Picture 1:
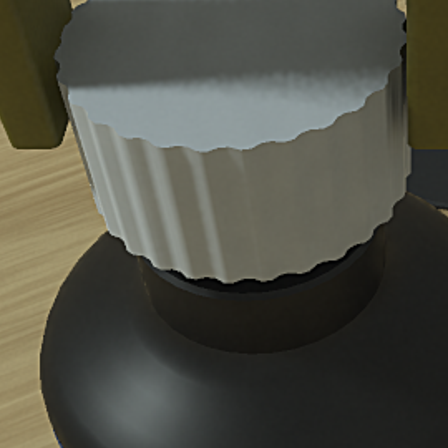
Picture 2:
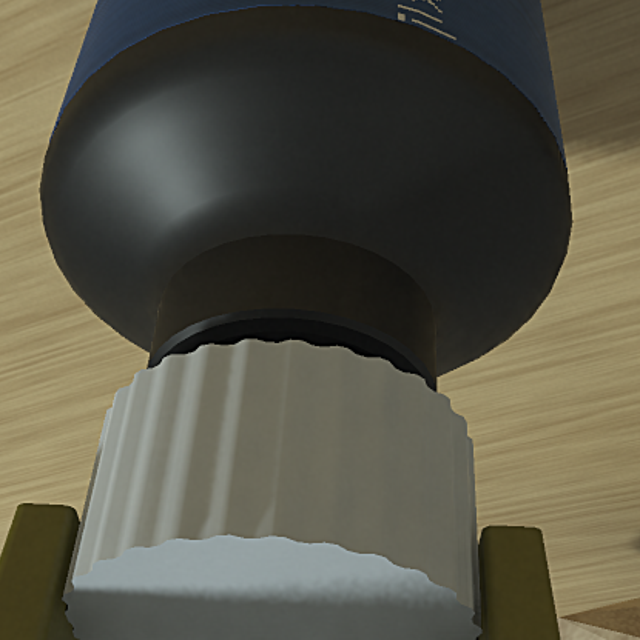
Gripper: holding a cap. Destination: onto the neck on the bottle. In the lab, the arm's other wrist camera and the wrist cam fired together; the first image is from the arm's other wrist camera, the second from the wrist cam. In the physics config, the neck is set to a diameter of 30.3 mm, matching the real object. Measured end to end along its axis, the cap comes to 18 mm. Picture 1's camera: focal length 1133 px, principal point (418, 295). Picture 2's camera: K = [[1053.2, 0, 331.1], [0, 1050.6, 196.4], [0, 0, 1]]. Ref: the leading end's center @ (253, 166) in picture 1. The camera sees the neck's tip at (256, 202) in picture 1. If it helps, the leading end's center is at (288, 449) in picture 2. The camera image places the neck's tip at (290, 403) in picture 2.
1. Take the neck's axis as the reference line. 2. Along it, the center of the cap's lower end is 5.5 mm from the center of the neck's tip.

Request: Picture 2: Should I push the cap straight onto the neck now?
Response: Yes. It's lined up and straight, so guide it straight on.
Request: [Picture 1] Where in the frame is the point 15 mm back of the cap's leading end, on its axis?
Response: (236, 60)
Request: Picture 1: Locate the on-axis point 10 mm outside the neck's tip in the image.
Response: (247, 138)
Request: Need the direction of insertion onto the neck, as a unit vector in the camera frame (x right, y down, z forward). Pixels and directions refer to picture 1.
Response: [0.00, 0.66, 0.75]
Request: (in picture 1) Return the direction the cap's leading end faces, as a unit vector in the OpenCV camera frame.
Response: [0.01, 0.66, 0.75]
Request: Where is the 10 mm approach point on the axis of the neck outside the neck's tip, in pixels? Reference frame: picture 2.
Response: (282, 491)
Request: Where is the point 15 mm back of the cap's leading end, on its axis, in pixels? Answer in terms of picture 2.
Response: (274, 596)
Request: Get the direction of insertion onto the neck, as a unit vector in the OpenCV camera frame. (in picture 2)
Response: [0.05, -0.71, 0.70]
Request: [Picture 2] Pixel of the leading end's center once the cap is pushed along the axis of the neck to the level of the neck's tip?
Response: (292, 402)
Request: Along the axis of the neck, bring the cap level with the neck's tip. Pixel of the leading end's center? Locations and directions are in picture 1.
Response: (258, 200)
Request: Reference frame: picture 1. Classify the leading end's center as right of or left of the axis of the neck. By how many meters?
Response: right, 0.0003 m
